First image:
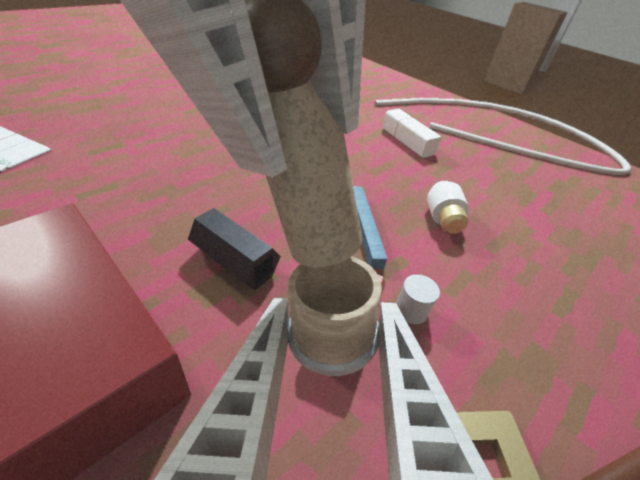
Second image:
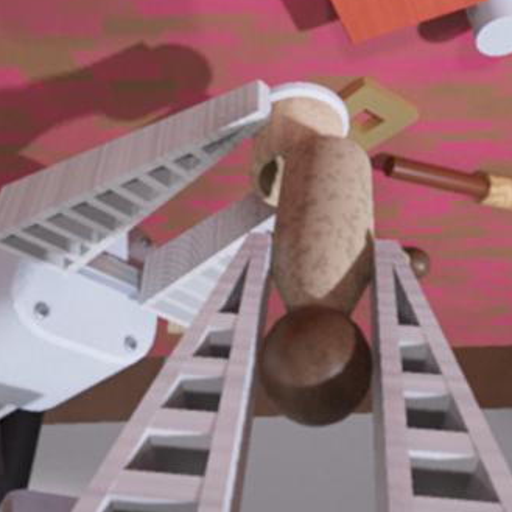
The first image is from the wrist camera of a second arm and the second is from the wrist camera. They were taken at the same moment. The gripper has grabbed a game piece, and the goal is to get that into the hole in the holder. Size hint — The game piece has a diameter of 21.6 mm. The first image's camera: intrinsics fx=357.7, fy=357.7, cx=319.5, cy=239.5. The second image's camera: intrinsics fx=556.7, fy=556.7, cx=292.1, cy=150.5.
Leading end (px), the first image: [326, 244]
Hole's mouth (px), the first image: [334, 283]
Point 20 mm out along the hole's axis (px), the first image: [335, 226]
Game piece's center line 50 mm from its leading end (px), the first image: [281, 62]
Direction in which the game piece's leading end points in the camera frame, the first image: [0.21, 0.80, 0.56]
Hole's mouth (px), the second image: [298, 180]
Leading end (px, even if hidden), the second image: [326, 169]
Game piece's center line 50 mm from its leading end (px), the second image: [316, 345]
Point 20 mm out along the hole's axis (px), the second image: [300, 244]
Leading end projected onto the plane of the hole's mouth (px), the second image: [325, 155]
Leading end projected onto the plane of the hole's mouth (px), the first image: [326, 255]
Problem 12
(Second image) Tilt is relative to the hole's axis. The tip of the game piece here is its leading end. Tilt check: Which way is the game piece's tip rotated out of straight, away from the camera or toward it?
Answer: The tip is rotated 11° away from the camera.
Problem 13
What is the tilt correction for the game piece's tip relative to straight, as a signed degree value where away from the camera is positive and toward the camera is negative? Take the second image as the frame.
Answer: -11°
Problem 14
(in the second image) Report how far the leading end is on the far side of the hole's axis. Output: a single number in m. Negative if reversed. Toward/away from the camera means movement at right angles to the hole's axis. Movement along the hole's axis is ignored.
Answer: -0.0094
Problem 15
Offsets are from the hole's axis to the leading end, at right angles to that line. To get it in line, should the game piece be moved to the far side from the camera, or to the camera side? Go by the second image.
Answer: To the far side from the camera, 9.4 mm.
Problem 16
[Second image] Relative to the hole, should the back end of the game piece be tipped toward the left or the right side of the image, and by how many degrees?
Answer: Toward the right side, 5 degrees
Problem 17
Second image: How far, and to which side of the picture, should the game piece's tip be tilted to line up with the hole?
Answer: 5° to the left
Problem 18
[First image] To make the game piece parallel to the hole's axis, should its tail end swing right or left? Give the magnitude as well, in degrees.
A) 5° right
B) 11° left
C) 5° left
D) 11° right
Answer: D
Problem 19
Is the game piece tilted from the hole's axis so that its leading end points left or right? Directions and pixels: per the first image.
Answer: Right
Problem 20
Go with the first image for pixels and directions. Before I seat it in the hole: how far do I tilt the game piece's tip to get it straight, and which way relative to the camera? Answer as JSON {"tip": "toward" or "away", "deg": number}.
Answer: {"tip": "away", "deg": 4}
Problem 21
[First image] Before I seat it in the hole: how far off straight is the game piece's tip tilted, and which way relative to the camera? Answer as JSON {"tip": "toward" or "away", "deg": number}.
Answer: {"tip": "toward", "deg": 4}
